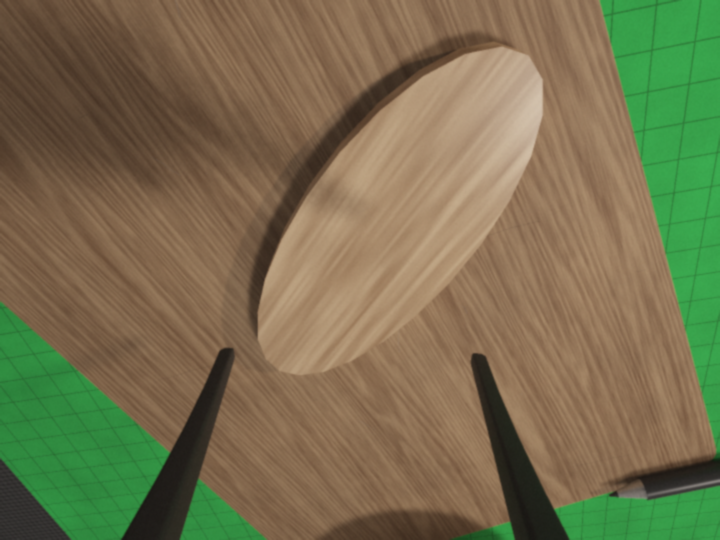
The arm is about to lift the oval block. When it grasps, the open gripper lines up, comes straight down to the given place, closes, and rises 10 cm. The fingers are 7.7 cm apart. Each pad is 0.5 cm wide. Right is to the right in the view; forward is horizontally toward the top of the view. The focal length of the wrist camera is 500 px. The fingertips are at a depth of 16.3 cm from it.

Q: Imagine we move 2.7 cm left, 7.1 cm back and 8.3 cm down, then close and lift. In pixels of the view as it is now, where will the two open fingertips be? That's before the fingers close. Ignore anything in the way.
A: [235, 350] and [377, 353]

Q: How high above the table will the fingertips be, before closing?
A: 0.6 cm

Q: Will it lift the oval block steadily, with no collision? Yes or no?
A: No

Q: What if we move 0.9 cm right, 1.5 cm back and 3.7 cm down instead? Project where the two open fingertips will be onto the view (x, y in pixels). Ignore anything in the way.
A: [281, 320] and [471, 324]

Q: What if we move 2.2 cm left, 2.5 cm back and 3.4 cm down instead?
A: [208, 345] and [396, 349]

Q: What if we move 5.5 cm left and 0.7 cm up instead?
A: [54, 367] and [300, 372]
